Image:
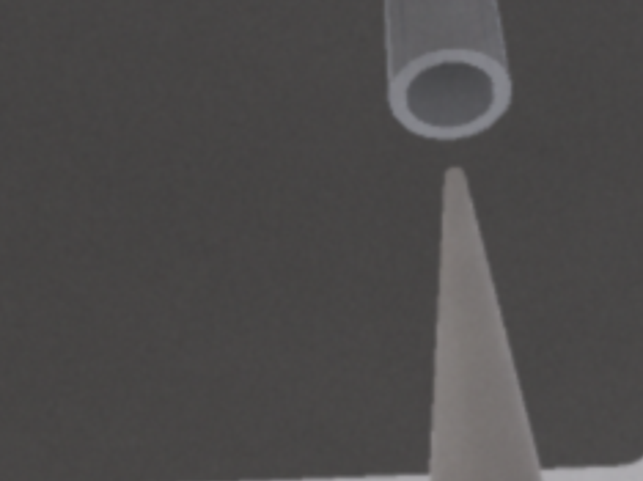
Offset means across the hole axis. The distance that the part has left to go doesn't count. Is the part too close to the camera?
Yes.
